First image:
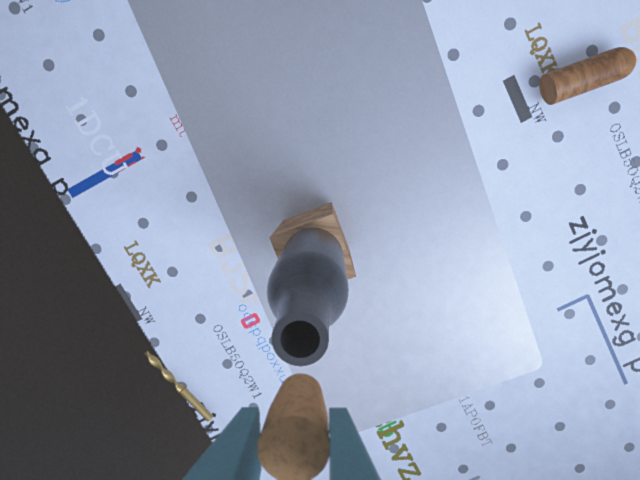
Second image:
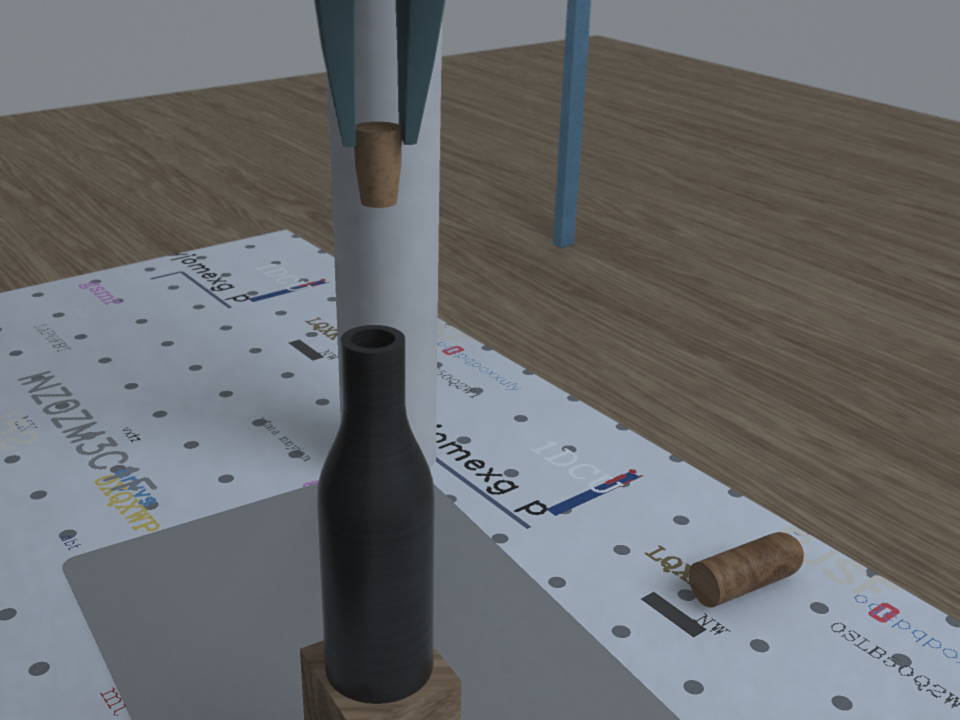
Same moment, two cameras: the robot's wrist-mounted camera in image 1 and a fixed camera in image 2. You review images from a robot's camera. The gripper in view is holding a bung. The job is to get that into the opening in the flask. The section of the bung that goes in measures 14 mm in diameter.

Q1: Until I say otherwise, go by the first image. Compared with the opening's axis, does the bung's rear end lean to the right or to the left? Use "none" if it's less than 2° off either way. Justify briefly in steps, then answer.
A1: Tip at (300, 393)
20 mm back along its center line: (294, 439)
If it were straight, that would be at (294, 443)
The difference has a component of 0.6 px to the left
At about 4.72 px/mm, that's 0.6 / 4.72 = 0.1 mm
Its rear end leans asin(0.1 / 20) = 0° that way
Answer: none
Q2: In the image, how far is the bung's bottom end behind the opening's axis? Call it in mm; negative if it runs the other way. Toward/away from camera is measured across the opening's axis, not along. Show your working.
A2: The first image: tip at (300, 393), opening at (300, 339)
The second image: tip at (379, 202), opening at (373, 338)
Let g be the gap along the axis, d the offset away from the first image's camera, and s the offset to the right in the first image
s ≈ 2.4 mm
In the first image it looks 13.4 mm out along the axis: 0.4 g + 0.92 d - 0.02 s = 13.4
In the second image it looks 42.0 mm out along the axis: 0.9 g - 0.44 d - 0.02 s = 42.0
Solving: g = 44.4 mm, d = -4.7 mm
Answer: -4.7
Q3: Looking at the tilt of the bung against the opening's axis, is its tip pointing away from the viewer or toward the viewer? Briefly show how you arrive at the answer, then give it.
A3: If it were straight, the bung would be seen about 30° from end-on
It's seen about 27° from end-on
Its rear end leans 30 - 27 = 3° toward the viewer, so its tip points away from the viewer
Answer: away
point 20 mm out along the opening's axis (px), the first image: (296, 364)
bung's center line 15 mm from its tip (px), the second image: (378, 155)
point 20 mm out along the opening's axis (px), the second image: (371, 281)
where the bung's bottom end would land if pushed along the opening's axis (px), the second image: (381, 332)
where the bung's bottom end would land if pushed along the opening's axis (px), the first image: (308, 328)
